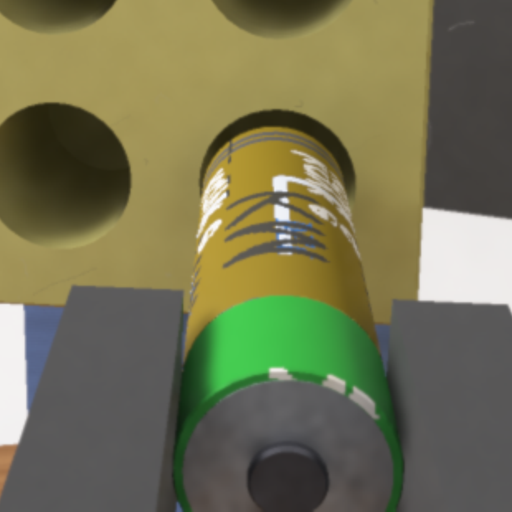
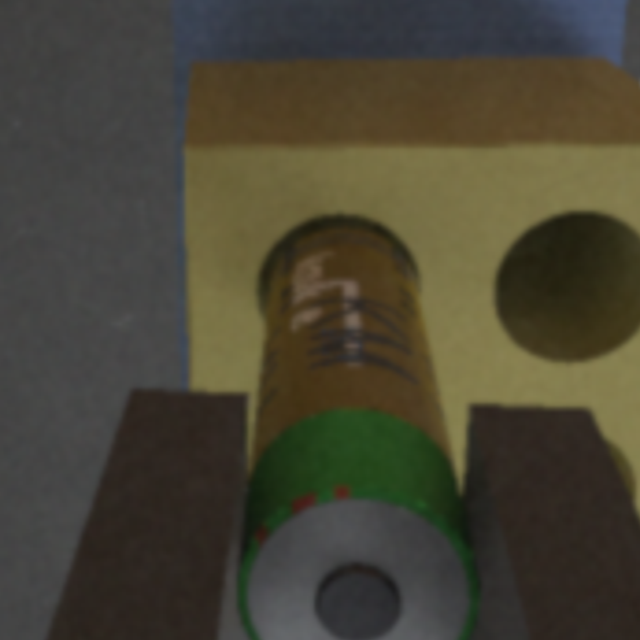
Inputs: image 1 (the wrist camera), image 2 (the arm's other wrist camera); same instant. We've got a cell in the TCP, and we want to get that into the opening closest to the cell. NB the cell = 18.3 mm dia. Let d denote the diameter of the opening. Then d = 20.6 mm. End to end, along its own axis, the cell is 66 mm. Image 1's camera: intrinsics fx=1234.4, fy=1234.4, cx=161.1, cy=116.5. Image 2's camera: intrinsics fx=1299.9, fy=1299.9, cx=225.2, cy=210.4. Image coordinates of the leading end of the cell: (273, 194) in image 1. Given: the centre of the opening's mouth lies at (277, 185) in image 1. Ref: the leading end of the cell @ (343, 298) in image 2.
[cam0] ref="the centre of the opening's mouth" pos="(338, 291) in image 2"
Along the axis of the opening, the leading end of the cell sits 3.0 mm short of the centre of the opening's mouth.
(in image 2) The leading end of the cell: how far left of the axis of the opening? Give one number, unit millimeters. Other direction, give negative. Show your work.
Leading end at (343, 298), opening at (338, 291)
Gap along the axis ≈ 3.0 mm
Pushed straight in, it lands at (340, 289)
Its miss has a component of 2.8 px right
Scale that way ≈ 8.03 px/mm
Offset = 2.8 / 8.03 = 0.3 mm
So: -0.3
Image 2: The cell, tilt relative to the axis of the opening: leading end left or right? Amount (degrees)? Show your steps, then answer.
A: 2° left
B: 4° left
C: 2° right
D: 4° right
Leading end at (343, 298)
50 mm back along its center line: (352, 499)
If it were straight, that would be at (397, 520)
The difference has a component of 38.1 px left
At about 11.66 px/mm, that's 38.1 / 11.66 = 3.3 mm
Its back end leans asin(3.3 / 50) = 4° that way, so its leading end points right
So: D
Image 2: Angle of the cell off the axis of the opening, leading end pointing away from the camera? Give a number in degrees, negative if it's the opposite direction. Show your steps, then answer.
Leading end at (343, 298)
50 mm back along its center line: (352, 499)
If it were straight, that would be at (397, 520)
The difference has a component of 29.0 px toward the camera
At about 10.16 px/mm, that's 29.0 / 10.16 = 2.9 mm
Its back end leans asin(2.9 / 50) = 3° that way, so its leading end points away from the camera
So: +3
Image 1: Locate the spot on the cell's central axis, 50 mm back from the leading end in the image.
(282, 382)
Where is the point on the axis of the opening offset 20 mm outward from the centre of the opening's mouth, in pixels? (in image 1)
(267, 235)
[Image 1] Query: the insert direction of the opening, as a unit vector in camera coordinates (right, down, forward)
[0.15, -0.24, 0.96]
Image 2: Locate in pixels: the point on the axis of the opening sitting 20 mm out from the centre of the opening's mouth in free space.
(354, 359)
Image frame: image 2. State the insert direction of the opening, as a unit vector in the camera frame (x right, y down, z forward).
[-0.01, -0.32, 0.95]
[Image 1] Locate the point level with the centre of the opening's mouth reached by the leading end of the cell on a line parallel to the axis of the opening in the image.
(274, 187)
